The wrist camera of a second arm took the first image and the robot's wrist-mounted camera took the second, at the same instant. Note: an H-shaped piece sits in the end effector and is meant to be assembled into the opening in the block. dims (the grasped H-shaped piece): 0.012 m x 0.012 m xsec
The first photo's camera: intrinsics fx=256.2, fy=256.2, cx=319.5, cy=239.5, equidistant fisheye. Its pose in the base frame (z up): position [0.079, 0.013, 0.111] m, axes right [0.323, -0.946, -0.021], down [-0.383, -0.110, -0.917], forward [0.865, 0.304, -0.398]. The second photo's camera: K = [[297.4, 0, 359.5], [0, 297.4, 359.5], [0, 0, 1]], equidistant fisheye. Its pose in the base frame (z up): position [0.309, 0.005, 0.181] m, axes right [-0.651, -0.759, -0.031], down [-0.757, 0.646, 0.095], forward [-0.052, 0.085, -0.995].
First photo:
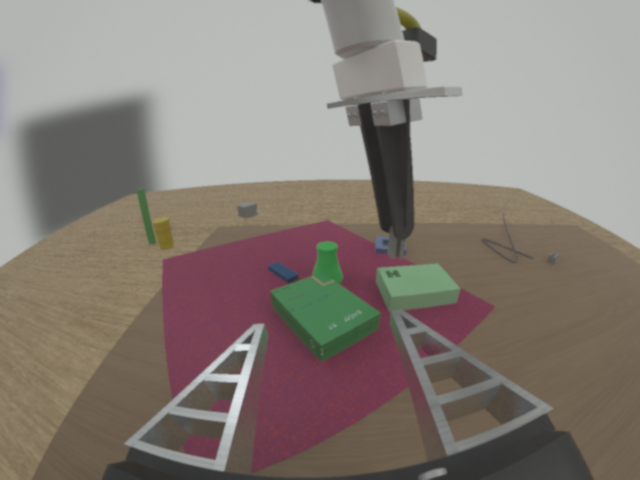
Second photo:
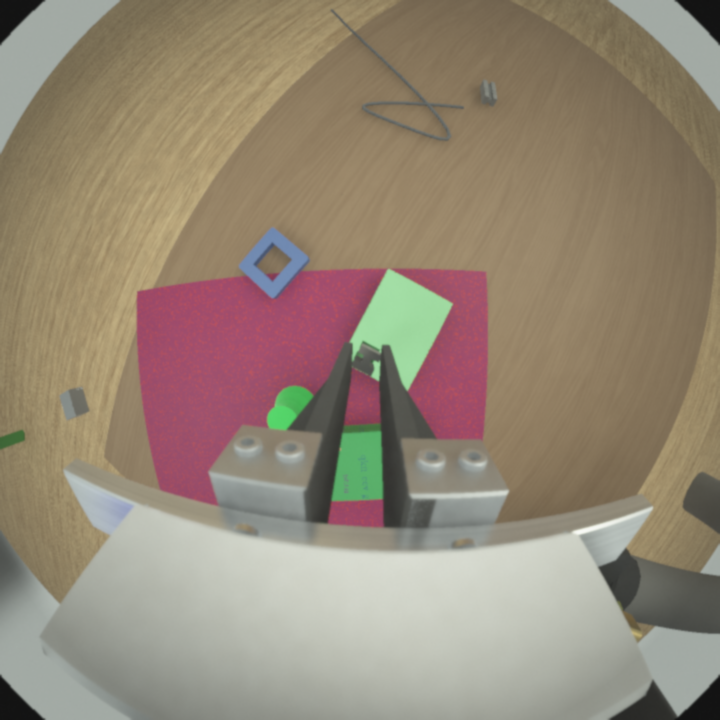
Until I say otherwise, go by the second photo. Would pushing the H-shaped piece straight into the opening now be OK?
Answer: Yes. It's lined up and straight, so slide it straight in.
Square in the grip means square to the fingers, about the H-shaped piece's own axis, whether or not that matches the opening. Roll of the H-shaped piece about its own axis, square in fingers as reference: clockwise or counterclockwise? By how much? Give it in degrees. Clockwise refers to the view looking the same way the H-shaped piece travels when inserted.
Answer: clockwise, 24°
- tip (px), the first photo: (395, 255)
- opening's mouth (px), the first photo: (392, 273)
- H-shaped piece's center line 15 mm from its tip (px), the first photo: (396, 241)
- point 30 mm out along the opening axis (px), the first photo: (396, 246)
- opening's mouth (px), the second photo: (367, 353)
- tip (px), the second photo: (366, 356)
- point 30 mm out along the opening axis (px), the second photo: (366, 357)
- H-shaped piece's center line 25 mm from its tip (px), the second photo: (366, 360)
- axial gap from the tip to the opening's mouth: 20 mm
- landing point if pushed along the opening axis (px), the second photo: (366, 354)
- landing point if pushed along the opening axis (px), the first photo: (392, 273)
